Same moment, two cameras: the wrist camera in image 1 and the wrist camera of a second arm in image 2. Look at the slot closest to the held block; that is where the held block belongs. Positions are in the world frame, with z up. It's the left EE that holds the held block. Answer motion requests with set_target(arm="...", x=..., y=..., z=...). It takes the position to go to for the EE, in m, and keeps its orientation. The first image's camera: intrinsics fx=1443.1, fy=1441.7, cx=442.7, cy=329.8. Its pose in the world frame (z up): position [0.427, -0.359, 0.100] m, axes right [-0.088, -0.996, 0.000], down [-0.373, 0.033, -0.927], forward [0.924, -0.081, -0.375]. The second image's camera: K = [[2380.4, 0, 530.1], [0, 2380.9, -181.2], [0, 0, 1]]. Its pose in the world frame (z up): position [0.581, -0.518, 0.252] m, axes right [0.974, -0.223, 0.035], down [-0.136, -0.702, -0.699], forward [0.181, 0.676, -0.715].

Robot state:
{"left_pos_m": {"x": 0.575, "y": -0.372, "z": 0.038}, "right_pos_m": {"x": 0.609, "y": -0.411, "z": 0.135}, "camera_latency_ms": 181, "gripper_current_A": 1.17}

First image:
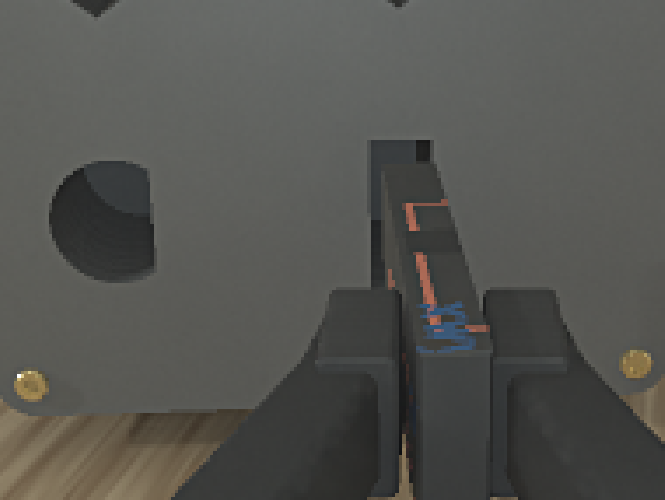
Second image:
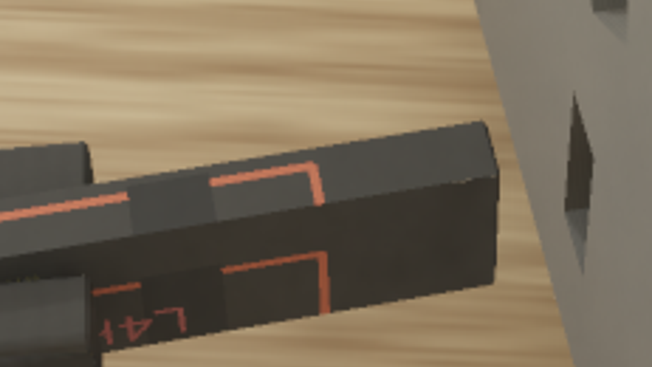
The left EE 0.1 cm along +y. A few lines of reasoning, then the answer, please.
Now at {"x": 0.575, "y": -0.372, "z": 0.038}
Move by {"x": 0.000, "y": 0.001, "z": 0.000}
x: 0.575 + 0.000 = 0.575
y: -0.372 + 0.001 = -0.371
z: 0.038 + 0.000 = 0.038
Answer: set_target(arm="left", x=0.575, y=-0.371, z=0.038)

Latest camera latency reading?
181 ms
